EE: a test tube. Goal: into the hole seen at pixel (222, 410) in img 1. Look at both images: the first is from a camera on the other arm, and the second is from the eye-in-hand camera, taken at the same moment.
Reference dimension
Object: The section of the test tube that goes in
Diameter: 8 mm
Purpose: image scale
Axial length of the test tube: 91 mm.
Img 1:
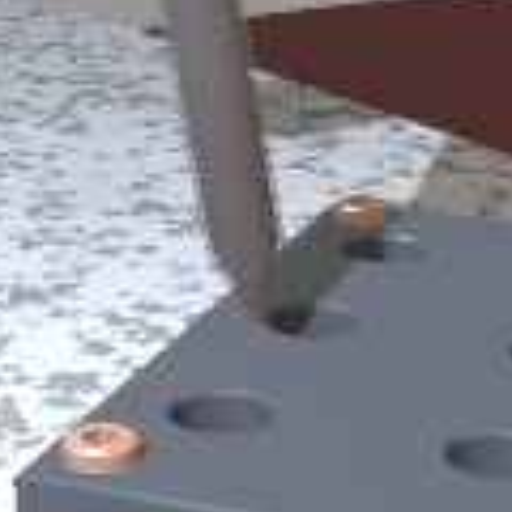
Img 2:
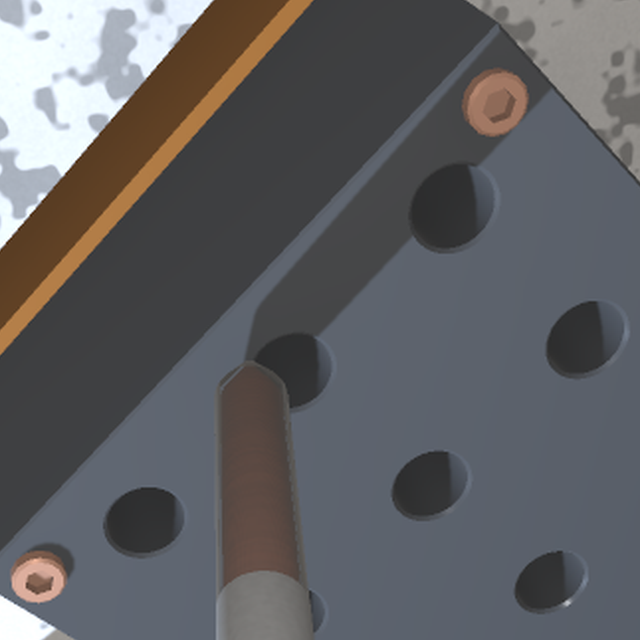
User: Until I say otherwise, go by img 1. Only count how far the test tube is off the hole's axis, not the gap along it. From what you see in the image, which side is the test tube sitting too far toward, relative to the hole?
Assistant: The right
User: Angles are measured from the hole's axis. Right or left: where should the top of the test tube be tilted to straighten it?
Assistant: right
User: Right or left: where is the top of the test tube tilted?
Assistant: left
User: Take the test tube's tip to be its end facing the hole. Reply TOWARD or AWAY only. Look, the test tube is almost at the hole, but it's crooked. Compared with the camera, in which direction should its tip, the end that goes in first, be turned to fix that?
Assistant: TOWARD
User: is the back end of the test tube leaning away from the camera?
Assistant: no
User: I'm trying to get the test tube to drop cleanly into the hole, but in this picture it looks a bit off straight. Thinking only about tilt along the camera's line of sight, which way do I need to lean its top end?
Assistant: Away from the camera
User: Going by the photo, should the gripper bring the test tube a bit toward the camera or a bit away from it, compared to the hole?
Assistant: A bit toward the camera, 23.3 mm.
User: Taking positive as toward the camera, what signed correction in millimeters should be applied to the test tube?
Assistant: +23.3 mm
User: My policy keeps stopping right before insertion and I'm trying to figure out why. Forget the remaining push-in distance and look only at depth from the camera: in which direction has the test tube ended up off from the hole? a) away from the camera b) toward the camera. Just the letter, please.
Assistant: a
